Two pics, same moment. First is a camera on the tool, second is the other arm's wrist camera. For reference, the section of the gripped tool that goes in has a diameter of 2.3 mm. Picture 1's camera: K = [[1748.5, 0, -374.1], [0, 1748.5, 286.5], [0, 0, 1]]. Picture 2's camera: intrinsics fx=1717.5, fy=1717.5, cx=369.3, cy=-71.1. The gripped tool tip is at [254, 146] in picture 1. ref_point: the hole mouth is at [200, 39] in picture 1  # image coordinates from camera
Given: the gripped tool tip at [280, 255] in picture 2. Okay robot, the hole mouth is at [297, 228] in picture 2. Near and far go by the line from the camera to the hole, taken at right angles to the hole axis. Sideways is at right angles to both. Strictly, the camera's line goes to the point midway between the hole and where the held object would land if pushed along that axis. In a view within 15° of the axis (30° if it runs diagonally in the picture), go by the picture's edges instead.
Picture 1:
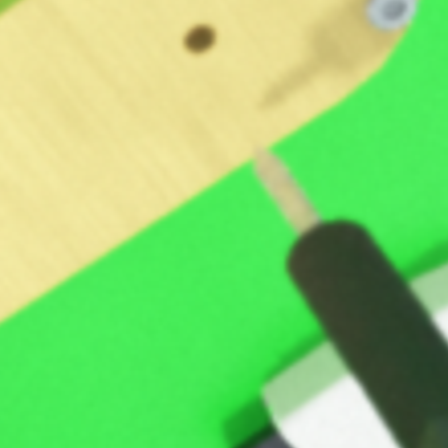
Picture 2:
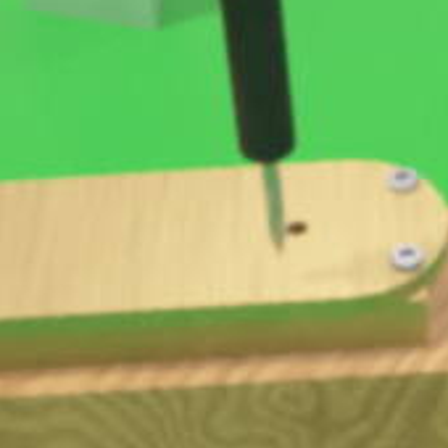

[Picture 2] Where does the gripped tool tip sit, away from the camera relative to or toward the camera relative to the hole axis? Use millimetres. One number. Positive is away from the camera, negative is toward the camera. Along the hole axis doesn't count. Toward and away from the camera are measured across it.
-9
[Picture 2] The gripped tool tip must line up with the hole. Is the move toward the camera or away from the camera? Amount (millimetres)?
9 mm away
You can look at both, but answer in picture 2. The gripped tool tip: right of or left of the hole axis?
Left
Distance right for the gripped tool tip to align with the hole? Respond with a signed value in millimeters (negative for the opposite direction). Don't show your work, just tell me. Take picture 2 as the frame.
2
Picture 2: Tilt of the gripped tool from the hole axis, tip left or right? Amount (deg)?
0°
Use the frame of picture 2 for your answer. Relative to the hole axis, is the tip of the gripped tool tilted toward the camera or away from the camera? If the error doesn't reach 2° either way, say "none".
none
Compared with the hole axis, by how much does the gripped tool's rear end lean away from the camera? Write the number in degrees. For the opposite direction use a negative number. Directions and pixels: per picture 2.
-1
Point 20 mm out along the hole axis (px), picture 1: [277, 152]
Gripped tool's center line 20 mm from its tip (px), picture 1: [342, 275]
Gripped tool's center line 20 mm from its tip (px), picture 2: [265, 126]
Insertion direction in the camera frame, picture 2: [0.07, 0.85, 0.52]
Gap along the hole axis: 4 mm
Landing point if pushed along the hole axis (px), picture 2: [283, 280]
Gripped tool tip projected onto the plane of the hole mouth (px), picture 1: [239, 124]
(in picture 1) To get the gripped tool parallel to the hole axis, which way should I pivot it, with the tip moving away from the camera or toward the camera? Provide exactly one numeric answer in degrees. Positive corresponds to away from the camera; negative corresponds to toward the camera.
1
